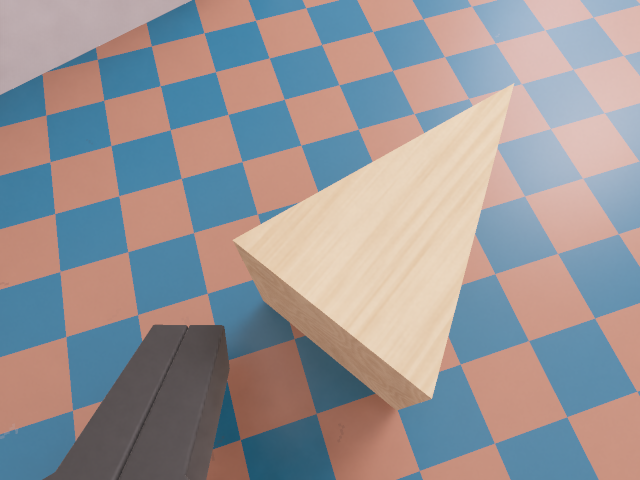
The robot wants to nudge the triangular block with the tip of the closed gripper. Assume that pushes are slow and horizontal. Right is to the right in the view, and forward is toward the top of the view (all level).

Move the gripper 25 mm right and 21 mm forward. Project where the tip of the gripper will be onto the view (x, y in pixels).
[302, 260]

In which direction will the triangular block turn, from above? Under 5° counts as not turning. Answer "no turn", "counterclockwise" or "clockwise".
clockwise

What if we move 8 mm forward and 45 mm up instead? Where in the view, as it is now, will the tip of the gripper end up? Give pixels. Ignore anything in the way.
[105, 234]

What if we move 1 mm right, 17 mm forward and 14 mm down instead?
[216, 290]

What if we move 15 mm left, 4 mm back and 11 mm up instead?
[99, 358]
